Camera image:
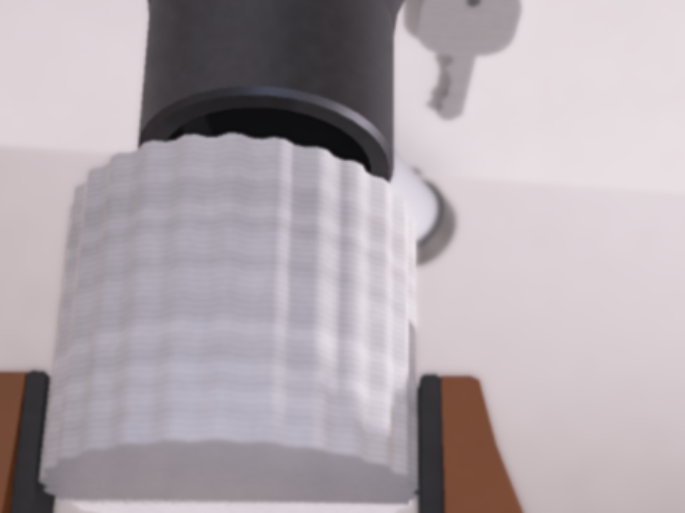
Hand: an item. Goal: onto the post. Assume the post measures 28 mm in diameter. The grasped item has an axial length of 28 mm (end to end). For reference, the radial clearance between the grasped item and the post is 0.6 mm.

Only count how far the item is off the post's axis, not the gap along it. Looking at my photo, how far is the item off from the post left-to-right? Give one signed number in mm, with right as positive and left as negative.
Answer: -2 mm
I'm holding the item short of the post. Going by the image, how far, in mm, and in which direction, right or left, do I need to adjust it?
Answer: 2 mm, right
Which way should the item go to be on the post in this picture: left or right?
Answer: right
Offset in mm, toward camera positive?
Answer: 4 mm
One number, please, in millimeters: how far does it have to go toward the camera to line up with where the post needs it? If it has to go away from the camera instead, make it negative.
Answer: -4 mm
